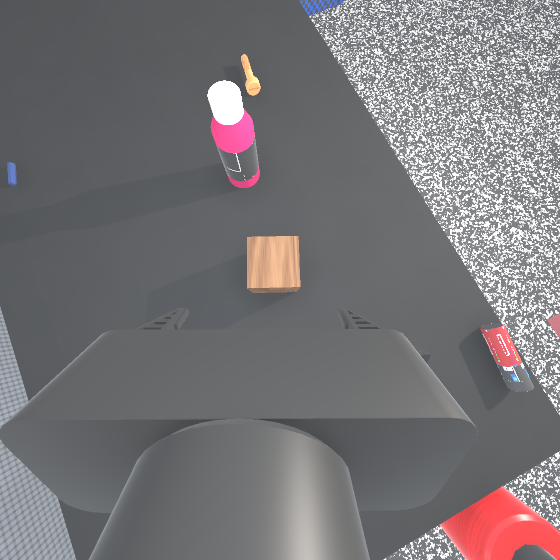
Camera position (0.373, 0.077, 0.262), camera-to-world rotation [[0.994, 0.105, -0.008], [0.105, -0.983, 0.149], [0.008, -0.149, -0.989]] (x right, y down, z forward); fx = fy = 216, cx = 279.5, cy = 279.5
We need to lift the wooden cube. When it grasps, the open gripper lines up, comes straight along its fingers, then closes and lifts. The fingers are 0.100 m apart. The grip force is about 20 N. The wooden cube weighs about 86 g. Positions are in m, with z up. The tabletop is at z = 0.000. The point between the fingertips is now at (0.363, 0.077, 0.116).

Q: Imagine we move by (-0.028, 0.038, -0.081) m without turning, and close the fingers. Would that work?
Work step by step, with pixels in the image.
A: Open fingertips: (199, 272) and (292, 272)
Their height above the table: 0.035 m
Way in: a finger hits the wooden cube at (299, 284).
Answer: No.
